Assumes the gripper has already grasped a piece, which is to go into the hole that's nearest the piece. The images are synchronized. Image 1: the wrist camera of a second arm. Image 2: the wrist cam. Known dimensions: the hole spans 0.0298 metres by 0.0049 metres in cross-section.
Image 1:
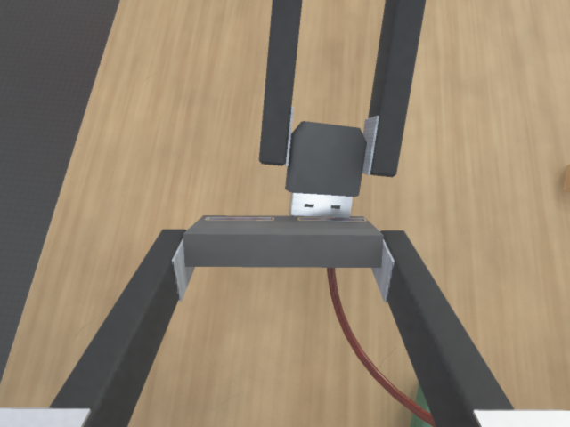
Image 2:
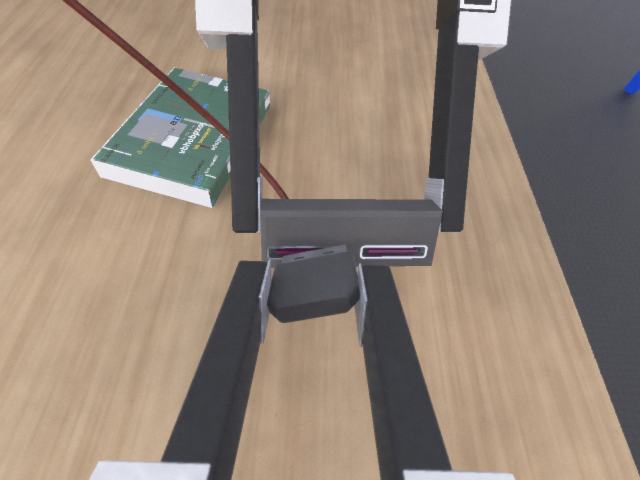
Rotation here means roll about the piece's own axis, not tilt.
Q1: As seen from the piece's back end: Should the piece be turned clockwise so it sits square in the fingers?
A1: Yes
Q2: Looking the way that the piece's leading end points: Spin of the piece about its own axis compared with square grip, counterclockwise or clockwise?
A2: Counterclockwise
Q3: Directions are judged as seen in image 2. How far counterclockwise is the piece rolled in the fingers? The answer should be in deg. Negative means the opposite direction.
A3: 14.5
